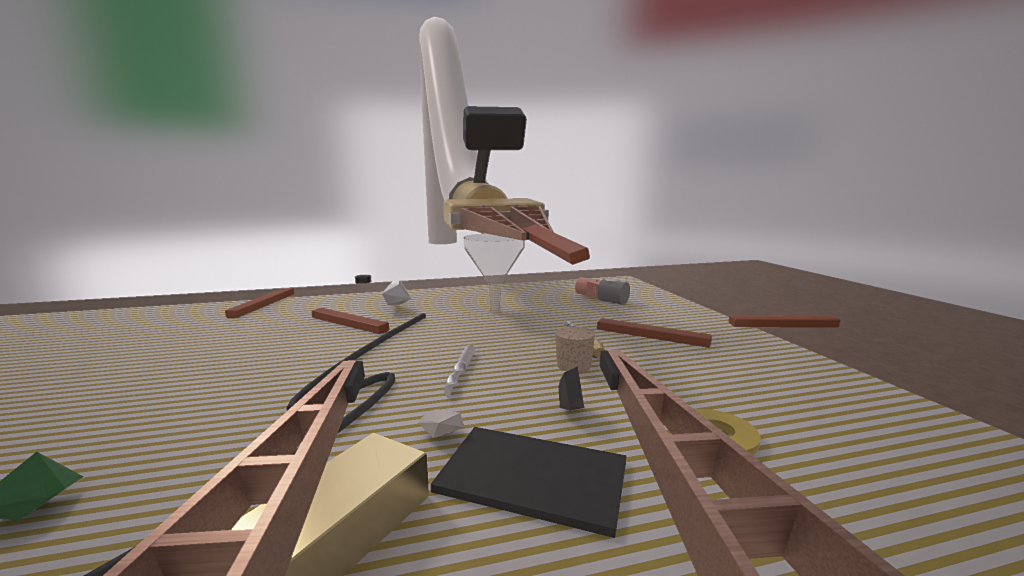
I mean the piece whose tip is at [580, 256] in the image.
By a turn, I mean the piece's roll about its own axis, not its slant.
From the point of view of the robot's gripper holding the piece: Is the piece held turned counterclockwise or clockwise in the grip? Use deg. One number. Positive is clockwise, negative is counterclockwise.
15.3
